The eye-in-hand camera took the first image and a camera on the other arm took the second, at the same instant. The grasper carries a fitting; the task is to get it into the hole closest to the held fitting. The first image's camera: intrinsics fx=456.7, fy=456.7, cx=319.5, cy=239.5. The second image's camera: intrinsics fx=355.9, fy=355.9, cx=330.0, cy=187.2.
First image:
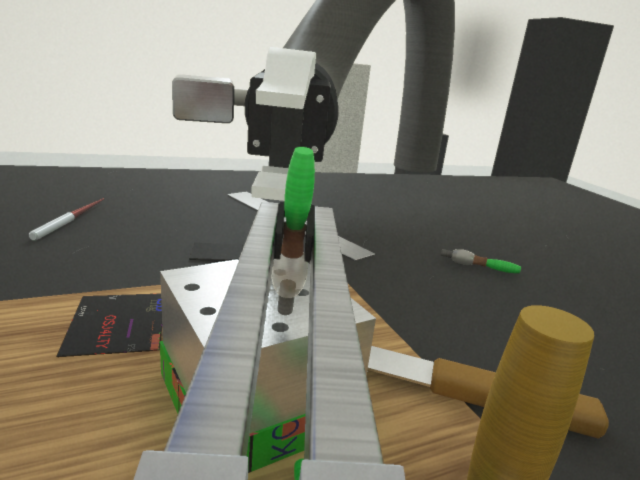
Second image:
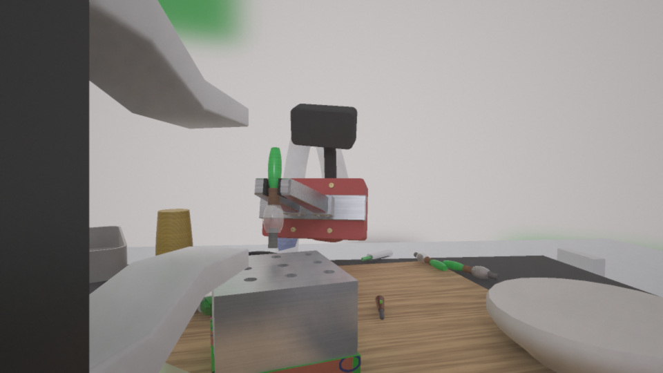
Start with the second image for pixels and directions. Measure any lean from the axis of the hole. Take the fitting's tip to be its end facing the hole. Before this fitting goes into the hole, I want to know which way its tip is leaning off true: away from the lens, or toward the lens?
Toward the lens
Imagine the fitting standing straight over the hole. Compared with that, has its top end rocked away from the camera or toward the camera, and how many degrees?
Away from the camera, 10.9 degrees.
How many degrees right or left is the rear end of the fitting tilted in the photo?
1.9° right.
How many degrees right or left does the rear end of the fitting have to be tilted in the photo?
1.9° left.
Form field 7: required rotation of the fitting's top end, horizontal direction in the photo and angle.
Left, 1.9°
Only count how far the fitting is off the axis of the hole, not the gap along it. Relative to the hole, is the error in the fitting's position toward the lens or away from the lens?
Toward the lens
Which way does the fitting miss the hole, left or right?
left
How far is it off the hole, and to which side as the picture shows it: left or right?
2.0 mm to the left
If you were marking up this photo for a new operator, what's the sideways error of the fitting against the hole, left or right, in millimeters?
Left, 2.0 mm
